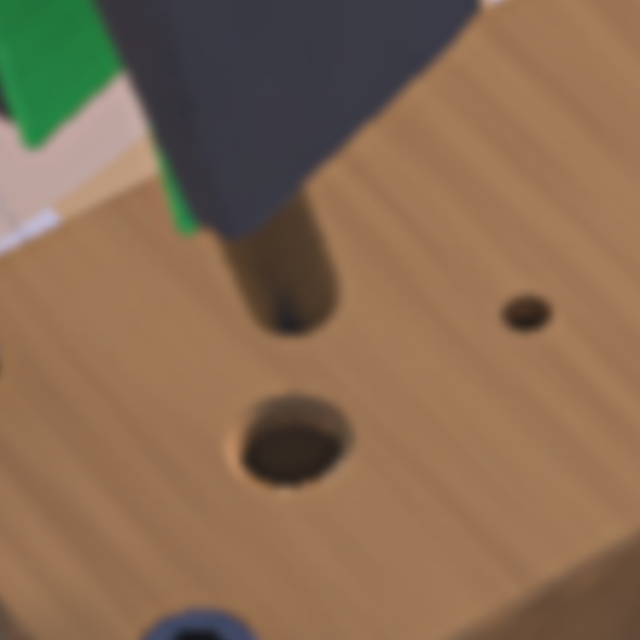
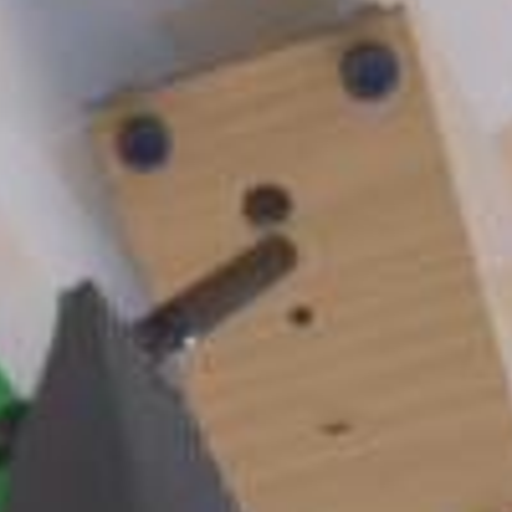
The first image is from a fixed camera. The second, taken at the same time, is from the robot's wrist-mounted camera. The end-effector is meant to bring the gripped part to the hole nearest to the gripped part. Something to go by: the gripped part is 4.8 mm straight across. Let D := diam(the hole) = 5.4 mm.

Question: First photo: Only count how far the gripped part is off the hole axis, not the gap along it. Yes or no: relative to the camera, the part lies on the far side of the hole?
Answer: Yes
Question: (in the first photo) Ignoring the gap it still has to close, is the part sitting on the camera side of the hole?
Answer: No
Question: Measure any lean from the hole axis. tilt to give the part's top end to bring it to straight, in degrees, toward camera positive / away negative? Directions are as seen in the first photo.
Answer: -27.0°
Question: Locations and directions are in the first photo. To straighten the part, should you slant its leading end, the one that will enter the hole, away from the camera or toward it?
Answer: toward
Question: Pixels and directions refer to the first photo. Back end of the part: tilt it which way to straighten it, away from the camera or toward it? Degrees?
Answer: Away from the camera, 27.0°
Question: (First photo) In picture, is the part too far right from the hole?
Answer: Yes
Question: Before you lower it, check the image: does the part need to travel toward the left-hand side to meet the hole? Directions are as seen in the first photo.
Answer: Yes
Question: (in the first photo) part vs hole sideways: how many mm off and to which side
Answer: 1.0 mm, right
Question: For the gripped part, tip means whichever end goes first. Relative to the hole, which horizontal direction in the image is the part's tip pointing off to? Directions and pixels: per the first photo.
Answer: Right
